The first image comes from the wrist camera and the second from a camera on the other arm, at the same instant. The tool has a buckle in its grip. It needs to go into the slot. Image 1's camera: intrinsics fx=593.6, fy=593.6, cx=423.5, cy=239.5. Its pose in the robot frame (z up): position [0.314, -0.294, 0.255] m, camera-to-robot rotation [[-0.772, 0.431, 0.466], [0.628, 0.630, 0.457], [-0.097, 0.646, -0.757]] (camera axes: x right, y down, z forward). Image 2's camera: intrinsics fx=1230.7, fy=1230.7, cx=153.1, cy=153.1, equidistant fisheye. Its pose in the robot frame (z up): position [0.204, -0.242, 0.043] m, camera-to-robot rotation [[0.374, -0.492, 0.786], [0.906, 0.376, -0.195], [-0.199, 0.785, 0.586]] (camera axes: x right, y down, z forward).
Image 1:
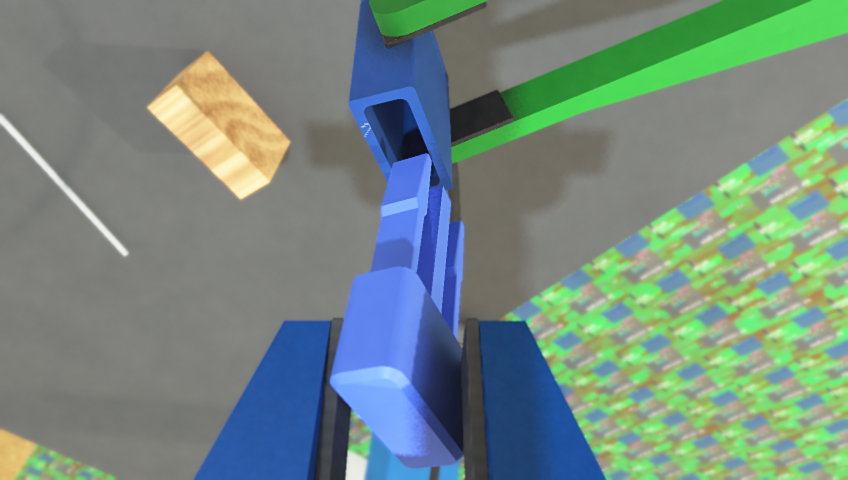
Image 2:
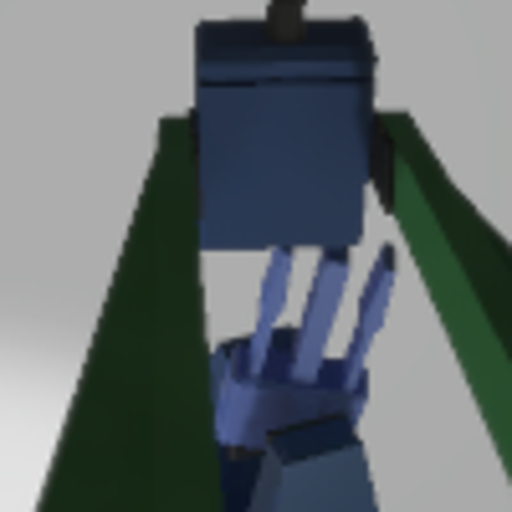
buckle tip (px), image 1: (429, 196)
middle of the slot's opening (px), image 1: (404, 148)
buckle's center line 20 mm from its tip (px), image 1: (419, 275)
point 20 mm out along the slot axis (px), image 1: (401, 236)
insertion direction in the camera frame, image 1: [0.00, -0.79, 0.61]
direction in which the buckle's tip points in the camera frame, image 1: [0.09, -0.70, 0.71]
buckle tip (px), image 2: (339, 248)
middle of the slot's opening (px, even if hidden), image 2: (277, 225)
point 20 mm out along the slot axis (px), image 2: (273, 317)
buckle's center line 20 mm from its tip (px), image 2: (312, 334)
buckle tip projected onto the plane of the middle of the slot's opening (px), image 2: (340, 231)
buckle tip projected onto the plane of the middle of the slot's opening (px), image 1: (429, 183)
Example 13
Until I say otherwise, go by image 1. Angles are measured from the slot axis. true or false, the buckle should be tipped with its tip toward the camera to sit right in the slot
true
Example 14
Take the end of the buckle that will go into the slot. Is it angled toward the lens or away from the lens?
Away from the lens
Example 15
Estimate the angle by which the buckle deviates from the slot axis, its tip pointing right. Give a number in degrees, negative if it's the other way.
5
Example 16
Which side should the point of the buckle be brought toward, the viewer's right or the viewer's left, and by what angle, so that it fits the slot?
The viewer's left, 5°
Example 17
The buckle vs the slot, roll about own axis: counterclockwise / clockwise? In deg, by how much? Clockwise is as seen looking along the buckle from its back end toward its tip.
6 degrees counterclockwise
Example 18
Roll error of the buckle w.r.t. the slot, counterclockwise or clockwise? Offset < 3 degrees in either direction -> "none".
counterclockwise
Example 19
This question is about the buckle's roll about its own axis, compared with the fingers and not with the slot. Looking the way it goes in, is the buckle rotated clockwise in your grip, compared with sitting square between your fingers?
No
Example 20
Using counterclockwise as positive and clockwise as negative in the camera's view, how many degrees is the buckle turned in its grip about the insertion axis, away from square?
+23°
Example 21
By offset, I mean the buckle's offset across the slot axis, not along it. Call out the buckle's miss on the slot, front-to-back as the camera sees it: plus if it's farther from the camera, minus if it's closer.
+8.9 mm
